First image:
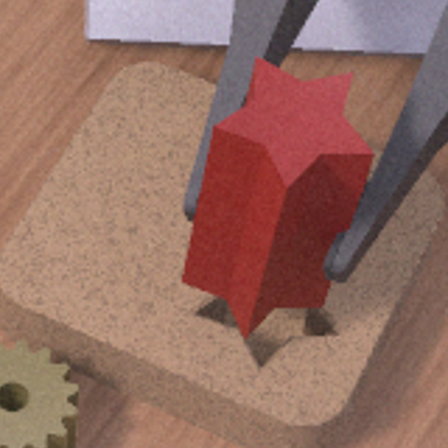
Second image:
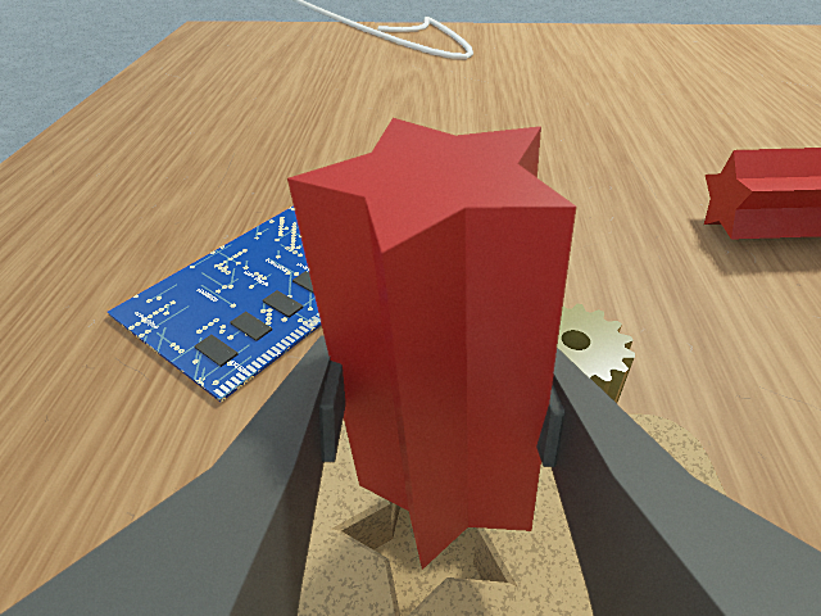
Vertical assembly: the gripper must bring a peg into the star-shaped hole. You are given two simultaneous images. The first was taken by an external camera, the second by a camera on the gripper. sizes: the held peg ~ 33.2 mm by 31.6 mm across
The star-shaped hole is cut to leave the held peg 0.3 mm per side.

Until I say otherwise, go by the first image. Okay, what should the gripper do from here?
Swing the peg's top 3° left and 2° to the far side, pivoting on its tip. Shift the peg 4.4 mm right and 1.5 mm to the far side. Then guide it straight in.
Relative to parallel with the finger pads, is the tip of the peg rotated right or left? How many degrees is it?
6° left
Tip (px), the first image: (254,275)
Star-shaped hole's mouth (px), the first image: (268,302)
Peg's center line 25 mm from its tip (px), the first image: (269,220)
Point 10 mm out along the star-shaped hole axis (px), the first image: (273,279)
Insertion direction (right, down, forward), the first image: [0.02, 0.56, 0.83]
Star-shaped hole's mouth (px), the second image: (429,527)
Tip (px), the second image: (449,482)
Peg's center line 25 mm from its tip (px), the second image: (445,397)
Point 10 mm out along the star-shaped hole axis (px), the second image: (429,502)
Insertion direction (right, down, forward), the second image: [0.01, 0.75, 0.67]
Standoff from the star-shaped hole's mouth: 12.6 mm
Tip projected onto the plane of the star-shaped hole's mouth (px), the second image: (447,515)
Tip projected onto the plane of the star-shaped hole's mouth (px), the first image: (249,304)
